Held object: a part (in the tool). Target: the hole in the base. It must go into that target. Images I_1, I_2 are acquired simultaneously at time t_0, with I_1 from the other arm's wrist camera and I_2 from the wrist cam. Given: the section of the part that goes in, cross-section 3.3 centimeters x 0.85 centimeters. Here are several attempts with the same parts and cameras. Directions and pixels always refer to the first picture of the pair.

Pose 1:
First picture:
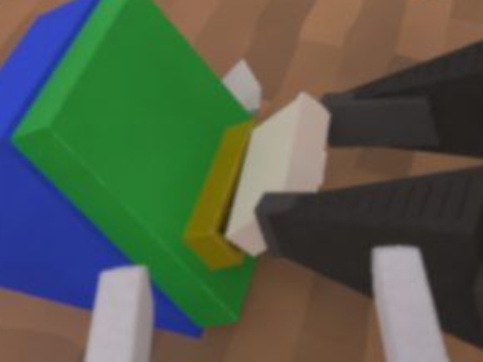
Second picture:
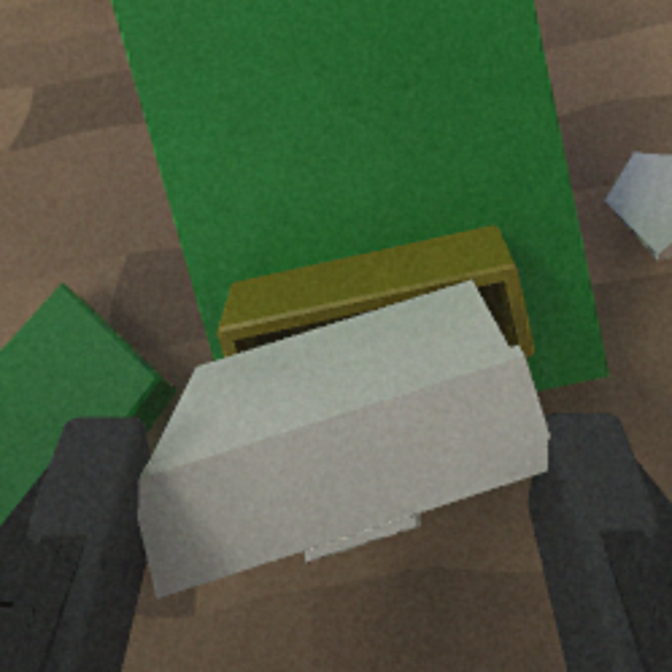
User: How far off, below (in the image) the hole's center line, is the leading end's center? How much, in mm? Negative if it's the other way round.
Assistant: 0.8

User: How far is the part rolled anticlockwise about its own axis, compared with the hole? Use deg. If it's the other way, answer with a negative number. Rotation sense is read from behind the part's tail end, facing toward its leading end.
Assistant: 3
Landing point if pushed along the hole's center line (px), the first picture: (240, 193)

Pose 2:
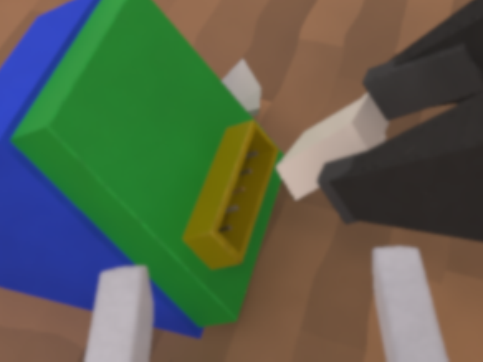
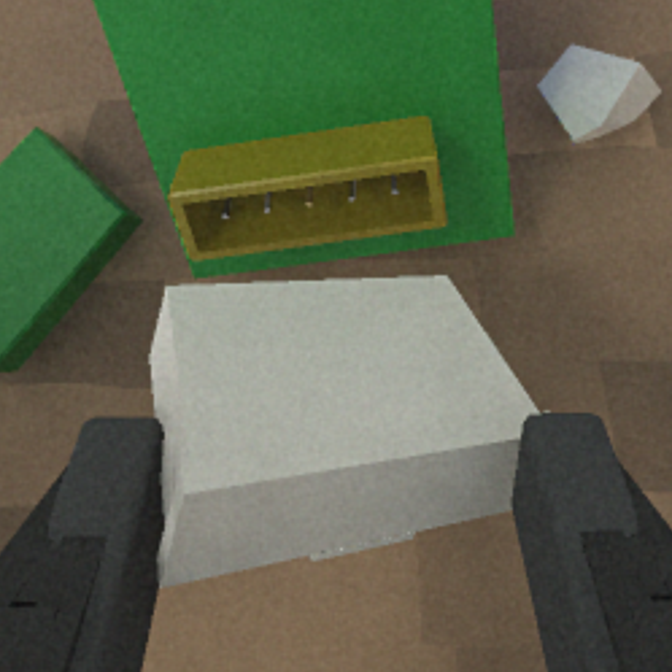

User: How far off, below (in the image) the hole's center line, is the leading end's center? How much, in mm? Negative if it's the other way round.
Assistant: -2.4

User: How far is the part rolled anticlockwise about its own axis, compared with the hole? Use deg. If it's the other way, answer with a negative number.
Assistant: -27
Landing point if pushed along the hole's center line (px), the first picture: (245, 178)
